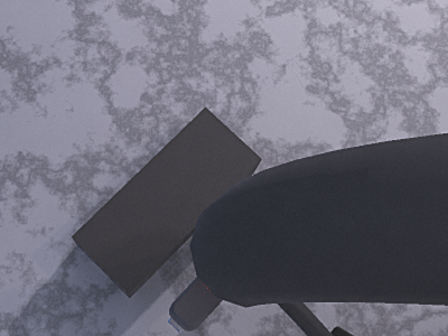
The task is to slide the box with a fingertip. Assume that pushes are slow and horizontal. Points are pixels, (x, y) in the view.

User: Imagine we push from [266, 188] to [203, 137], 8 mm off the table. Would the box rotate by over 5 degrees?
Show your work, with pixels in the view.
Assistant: In the view, it goes mostly left.
The center of mass is at [167, 203].
The push's line passes above the center of mass.
Pushing left, above the center of mass, turns it counterclockwise.
Answer: Yes
